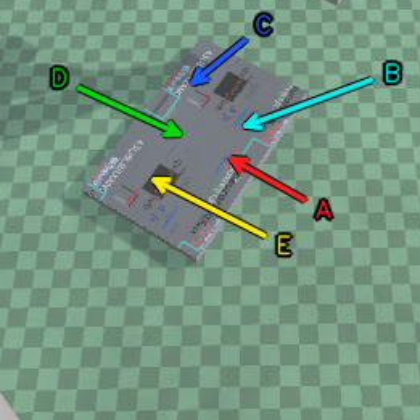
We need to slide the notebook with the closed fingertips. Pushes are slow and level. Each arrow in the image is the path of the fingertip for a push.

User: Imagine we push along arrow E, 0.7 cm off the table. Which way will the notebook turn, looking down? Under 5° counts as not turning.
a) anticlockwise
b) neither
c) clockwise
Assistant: c
